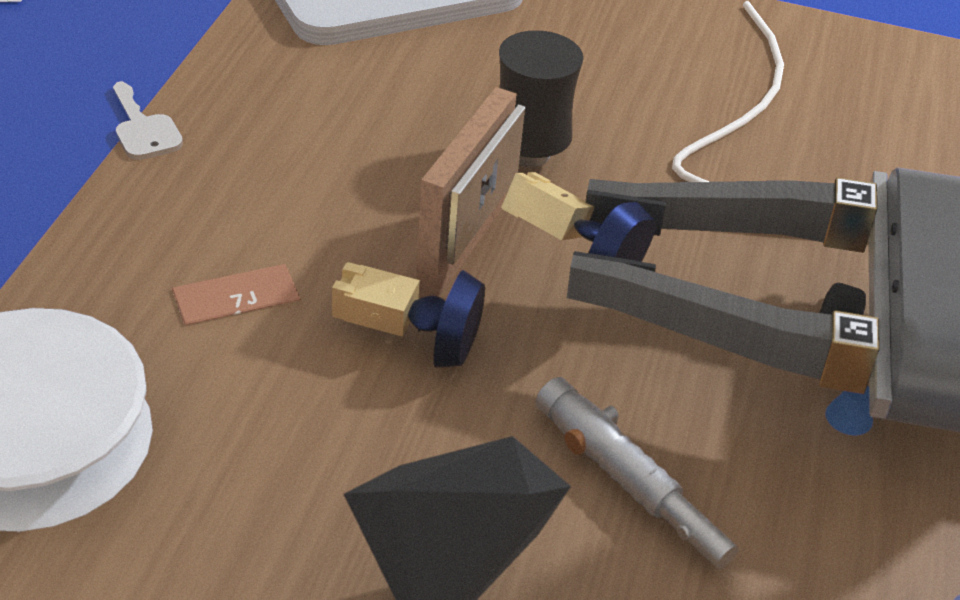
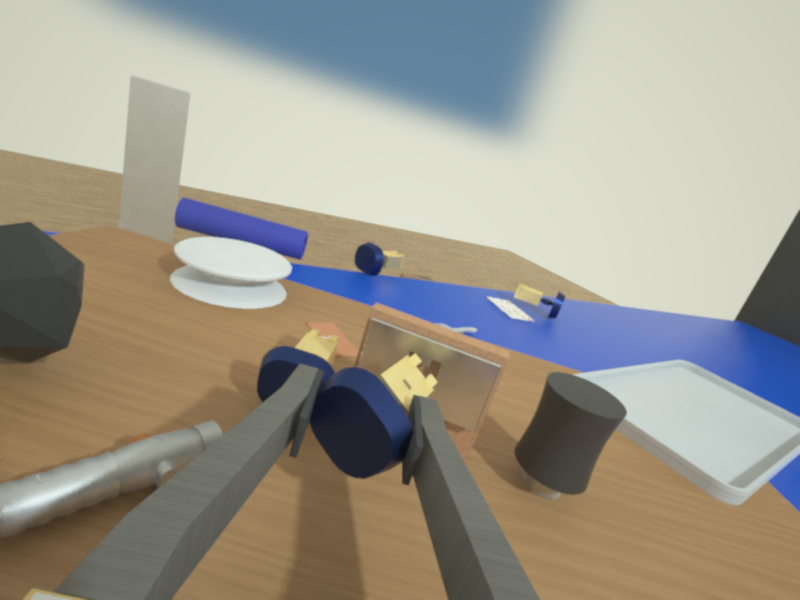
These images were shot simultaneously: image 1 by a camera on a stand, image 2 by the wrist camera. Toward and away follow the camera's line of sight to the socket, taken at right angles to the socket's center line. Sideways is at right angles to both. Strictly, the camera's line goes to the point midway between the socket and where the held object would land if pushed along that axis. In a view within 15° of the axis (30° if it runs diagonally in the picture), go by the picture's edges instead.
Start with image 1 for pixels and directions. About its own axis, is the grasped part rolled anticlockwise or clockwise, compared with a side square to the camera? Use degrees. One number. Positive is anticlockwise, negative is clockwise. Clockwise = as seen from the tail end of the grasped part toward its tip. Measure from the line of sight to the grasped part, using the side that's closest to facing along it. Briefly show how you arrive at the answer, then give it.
Across its tip, its midline runs from (510, 206) to (524, 172)
Square to the camera, that would run from (508, 206) to (526, 173)
So it's rolled about 14° anticlockwise
Answer: 14
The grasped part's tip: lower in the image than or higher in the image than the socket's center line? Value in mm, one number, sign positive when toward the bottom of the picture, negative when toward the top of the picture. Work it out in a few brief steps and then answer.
Tip at (517, 189), socket at (488, 184)
Gap along the axis ≈ 13.1 mm
Pushed straight in, it lands at (488, 179)
Its miss has a component of 4.2 px toward the top of the picture
Scale that way ≈ 2.42 px/mm
Offset = 4.2 / 2.42 = 1.7 mm
Answer: -1.7
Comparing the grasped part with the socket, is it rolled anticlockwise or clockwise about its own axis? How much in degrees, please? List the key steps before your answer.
Across its tip, its midline runs from (510, 206) to (524, 172)
Matched to the socket, that would run from (515, 203) to (519, 175)
So it's rolled about 30° clockwise
Answer: clockwise, 30°
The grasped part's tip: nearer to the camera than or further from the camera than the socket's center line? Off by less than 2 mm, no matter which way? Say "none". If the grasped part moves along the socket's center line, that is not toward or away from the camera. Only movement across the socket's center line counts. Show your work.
Image 1: tip at (517, 189), socket at (488, 184)
Image 2: tip at (414, 376), socket at (420, 371)
Let g be the gap along the axis, d the offset away from image 1's camera, and s the offset downward in image 1
s ≈ -1.7 mm
In image 1 it looks 11.8 mm out along the axis: 0.96 g + 0.28 d = 11.8
In image 2 it looks -1.4 mm across the axis (right is positive): 0.81 d - 0.58 s = -1.4
Solving: g = 13.2 mm, d = -2.9 mm
Answer: nearer
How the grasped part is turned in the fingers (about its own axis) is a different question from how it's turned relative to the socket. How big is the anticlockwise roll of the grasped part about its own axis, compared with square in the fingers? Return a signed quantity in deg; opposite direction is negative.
-29
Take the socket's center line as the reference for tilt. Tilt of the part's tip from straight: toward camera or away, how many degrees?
Away, 9°
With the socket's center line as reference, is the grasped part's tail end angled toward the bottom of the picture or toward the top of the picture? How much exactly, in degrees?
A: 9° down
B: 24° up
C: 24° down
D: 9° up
A
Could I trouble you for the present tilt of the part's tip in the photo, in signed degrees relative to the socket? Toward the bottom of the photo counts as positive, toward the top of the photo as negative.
-9°
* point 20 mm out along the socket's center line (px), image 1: (532, 199)
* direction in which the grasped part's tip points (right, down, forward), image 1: [-0.80, -0.47, 0.38]
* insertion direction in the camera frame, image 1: [-0.91, -0.33, 0.26]
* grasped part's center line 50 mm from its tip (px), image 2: (358, 424)
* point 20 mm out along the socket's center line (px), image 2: (412, 389)
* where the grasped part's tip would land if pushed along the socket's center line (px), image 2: (420, 364)
